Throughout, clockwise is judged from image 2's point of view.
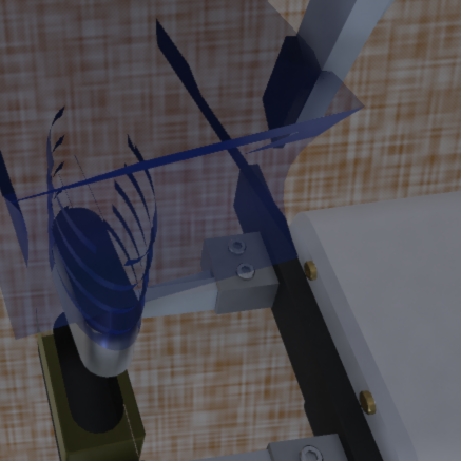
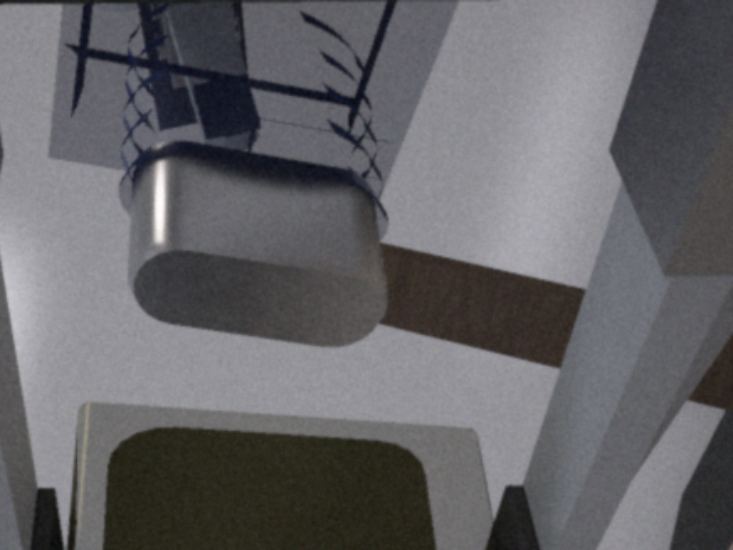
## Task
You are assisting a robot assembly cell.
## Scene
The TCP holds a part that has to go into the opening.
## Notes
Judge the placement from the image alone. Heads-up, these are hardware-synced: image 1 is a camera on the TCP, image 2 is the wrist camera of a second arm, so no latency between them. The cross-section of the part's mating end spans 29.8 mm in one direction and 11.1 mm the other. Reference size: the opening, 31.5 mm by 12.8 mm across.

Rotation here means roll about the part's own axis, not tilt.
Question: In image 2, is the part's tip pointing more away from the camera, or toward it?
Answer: toward
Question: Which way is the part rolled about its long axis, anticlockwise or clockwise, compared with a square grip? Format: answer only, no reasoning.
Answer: clockwise
